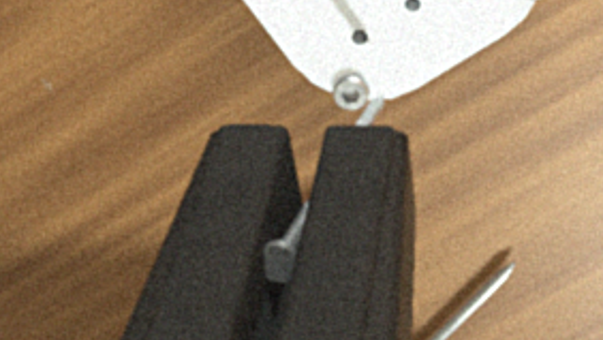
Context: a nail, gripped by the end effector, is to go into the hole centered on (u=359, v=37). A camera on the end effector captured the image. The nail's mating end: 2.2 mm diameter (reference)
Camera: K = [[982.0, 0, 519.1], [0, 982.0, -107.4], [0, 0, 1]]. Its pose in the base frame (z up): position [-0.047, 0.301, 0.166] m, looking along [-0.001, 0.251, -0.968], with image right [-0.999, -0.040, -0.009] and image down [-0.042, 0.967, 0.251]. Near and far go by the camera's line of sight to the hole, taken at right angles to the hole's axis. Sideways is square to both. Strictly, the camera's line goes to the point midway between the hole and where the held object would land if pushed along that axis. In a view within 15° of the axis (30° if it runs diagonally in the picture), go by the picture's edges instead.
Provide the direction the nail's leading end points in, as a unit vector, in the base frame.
[-0.13, 0.00, -0.99]
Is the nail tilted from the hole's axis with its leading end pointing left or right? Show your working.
Leading end at (382, 94)
30 mm back along its center line: (319, 196)
If it were straight, that would be at (349, 198)
The difference has a component of 28.6 px left
At about 7.7 px/mm, that's 28.6 / 7.7 = 3.7 mm
Its tail end leans asin(3.7 / 30) = 7° that way, so its leading end points right
=> right
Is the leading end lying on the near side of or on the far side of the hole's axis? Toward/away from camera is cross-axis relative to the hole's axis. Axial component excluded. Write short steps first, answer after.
Leading end at (382, 94), hole at (359, 37)
Gap along the axis ≈ 7.3 mm
Pushed straight in, it lands at (389, 75)
Its miss has a component of 25.7 px to the far side
Scale that way ≈ 5.55 px/mm
Offset = 25.7 / 5.55 = 4.6 mm
=> far side
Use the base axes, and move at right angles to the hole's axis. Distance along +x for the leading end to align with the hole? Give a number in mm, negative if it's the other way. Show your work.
Move right ≈ -6.8 mm, along [-0.95, 0.32, 0.00]
Move to the far side ≈ -4.6 mm, along [0.32, 0.95, 0.00]
x: -6.8 × -0.95 + -4.6 × 0.32 = 5.0 mm
=> 5.0
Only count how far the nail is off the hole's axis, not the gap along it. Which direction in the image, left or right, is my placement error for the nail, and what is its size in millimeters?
Right, 6.8 mm
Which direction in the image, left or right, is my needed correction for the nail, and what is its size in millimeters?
Left, 6.8 mm
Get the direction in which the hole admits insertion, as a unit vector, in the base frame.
[0.00, 0.00, -1.00]
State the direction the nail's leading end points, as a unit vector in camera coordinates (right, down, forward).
[0.14, -0.24, 0.96]
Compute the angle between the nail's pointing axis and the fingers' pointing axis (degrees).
21
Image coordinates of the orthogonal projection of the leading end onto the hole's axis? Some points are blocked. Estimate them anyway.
(351, 55)
